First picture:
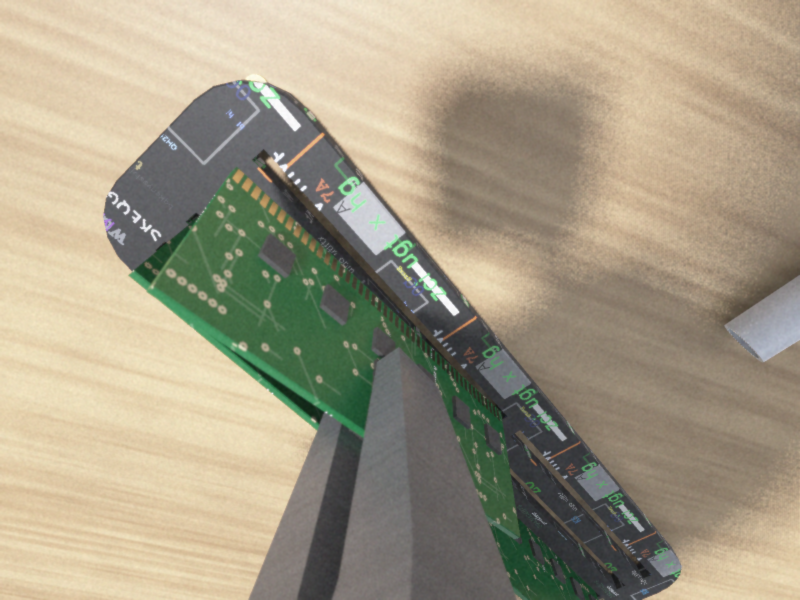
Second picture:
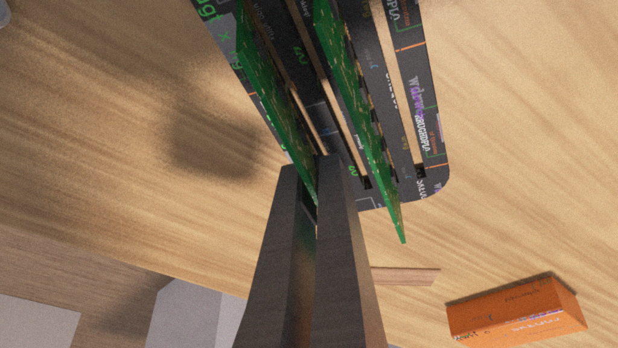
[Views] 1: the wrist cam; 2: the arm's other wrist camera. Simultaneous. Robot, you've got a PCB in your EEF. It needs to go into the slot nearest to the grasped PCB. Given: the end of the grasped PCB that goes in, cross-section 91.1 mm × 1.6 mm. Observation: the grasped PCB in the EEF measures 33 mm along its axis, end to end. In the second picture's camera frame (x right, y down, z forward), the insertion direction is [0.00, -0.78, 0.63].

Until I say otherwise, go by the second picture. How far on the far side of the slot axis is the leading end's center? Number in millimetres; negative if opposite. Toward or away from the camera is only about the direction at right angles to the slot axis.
2
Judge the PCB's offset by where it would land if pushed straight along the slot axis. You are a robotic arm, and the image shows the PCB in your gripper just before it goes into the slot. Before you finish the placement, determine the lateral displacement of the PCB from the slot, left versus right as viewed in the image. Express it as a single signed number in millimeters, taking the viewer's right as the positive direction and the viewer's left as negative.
+1 mm
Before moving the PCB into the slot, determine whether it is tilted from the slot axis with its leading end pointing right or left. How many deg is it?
Left, 7°
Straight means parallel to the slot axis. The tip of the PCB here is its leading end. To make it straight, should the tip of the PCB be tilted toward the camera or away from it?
The tip should be tilted 12° toward the camera.
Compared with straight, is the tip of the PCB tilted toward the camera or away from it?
The tip is tilted 12° away from the camera.
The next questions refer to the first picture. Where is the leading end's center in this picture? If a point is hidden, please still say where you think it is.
(395, 317)
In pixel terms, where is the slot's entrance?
(399, 308)
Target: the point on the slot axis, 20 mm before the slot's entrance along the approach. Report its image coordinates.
(402, 356)
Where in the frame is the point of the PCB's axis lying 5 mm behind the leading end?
(394, 333)
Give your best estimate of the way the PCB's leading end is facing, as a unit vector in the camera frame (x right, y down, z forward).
[0.04, -0.66, 0.75]
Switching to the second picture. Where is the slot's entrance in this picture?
(302, 115)
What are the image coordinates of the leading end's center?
(304, 133)
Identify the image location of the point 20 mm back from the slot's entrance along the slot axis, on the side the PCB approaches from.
(301, 161)
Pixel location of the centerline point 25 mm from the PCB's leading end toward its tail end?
(314, 184)
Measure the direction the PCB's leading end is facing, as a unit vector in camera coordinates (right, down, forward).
[-0.12, -0.63, 0.77]
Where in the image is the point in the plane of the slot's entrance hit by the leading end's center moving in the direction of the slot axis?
(304, 119)
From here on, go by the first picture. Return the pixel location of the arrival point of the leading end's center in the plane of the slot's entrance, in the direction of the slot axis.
(395, 303)
